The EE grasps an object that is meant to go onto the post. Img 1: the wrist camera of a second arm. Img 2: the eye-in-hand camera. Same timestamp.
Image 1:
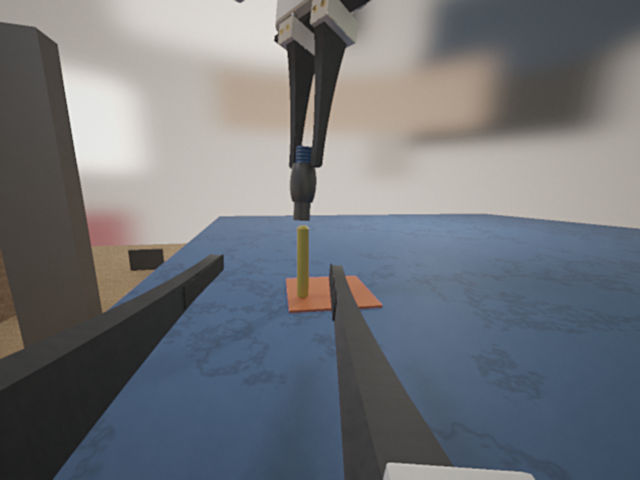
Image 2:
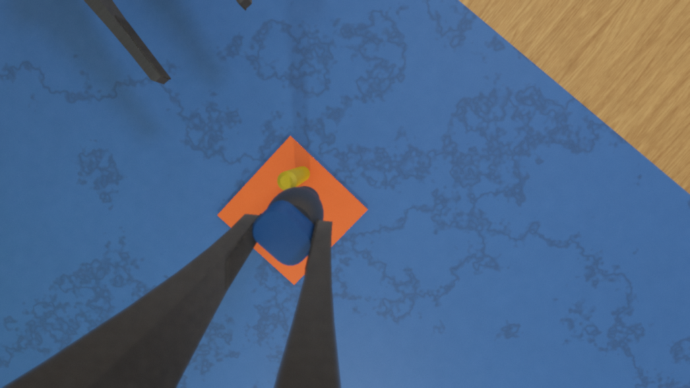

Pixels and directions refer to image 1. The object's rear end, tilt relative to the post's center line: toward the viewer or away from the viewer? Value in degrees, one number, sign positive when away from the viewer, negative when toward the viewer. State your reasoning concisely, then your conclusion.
If it were straight, the object would be seen about 84° from end-on
It's seen about 86° from end-on
Its rear end leans 86 - 84 = 2° away from the viewer, so its leading end points toward the viewer
So: +2

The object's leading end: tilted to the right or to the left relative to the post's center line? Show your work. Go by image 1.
Leading end at (301, 220)
50 mm back along its center line: (304, 162)
If it were straight, that would be at (301, 162)
The difference has a component of 2.7 px to the right
At about 1.16 px/mm, that's 2.7 / 1.16 = 2.3 mm
Its rear end leans asin(2.3 / 50) = 3° that way, so its leading end points to the left
So: Left

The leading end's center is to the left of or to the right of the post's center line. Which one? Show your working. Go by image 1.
Leading end at (301, 220), post at (302, 225)
Gap along the axis ≈ 3.2 mm
Pushed straight on, it lands at (301, 223)
Its miss has a component of 1.5 px to the left
Scale that way ≈ 1.15 px/mm
Offset = 1.5 / 1.15 = 1.3 mm
So: Left

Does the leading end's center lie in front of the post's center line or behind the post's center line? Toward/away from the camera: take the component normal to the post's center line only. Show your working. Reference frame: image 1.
Leading end at (301, 220), post at (302, 225)
Gap along the axis ≈ 3.2 mm
Pushed straight on, it lands at (301, 223)
Its miss has a component of 2.1 px away from the viewer
Scale that way ≈ 0.15 px/mm
Offset = 2.1 / 0.15 = 14.0 mm
So: Behind
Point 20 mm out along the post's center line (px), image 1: (303, 202)
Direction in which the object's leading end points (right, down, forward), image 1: [-0.06, 0.99, 0.14]
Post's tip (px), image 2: (286, 181)
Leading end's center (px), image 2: (305, 200)
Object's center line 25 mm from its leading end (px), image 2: (297, 212)
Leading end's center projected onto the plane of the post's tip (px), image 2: (305, 199)
